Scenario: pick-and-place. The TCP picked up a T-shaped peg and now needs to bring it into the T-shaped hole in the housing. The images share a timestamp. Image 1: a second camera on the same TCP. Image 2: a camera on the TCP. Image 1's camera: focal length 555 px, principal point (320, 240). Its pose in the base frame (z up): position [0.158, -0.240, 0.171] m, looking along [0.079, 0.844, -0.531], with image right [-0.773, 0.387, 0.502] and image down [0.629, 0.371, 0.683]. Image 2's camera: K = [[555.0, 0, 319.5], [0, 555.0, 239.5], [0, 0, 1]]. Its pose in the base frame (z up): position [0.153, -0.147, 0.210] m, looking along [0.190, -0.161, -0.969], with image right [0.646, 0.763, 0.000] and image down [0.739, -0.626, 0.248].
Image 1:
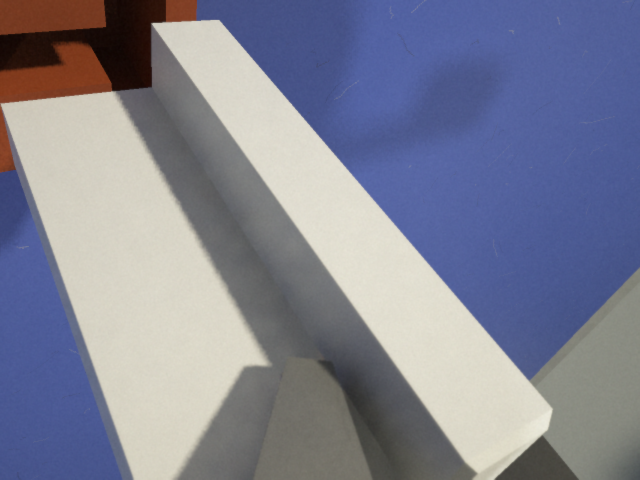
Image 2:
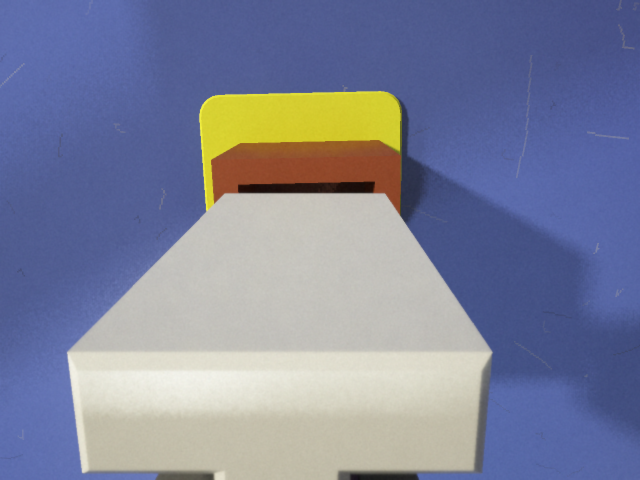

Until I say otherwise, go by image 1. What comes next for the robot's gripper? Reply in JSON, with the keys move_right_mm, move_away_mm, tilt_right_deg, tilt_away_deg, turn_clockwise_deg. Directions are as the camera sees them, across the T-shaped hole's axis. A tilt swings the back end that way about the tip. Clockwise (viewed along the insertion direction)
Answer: {"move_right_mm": -1.2, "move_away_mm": -0.2, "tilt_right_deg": 0, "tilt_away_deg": 0, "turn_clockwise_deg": -1}
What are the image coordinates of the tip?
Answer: (116, 117)
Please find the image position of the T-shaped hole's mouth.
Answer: (78, 58)
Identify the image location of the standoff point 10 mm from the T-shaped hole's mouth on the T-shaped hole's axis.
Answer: (92, 84)
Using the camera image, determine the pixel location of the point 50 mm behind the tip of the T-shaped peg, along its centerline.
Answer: (226, 318)
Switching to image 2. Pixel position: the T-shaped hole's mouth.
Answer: (308, 249)
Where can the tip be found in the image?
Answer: (305, 268)
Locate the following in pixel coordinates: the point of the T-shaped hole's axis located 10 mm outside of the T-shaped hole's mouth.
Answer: (307, 259)
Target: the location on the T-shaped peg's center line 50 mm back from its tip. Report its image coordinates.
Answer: (297, 364)
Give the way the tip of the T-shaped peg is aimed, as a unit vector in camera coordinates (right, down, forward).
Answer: [0.00, -0.25, 0.97]
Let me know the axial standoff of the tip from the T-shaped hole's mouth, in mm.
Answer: 22 mm
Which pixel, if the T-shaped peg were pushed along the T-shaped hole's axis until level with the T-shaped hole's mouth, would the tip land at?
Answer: (307, 245)
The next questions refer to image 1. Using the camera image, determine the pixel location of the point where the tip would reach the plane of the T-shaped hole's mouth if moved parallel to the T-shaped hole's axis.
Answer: (84, 57)
